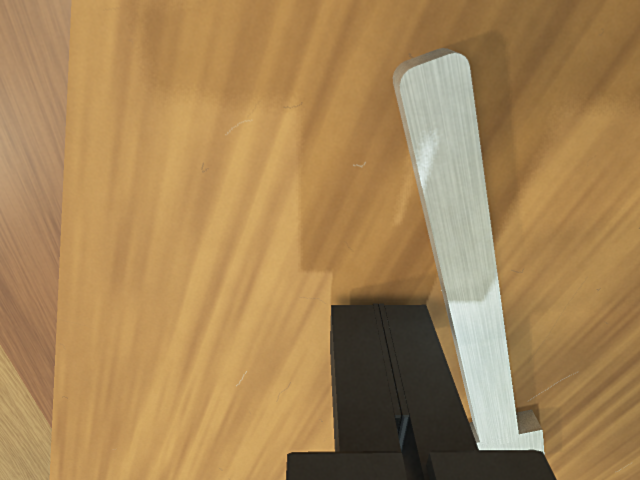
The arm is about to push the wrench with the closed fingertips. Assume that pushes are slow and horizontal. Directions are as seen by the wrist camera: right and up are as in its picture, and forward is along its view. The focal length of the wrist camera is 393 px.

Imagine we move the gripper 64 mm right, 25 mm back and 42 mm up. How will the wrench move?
It slides, and turns clockwise by about 35° (seen from above).
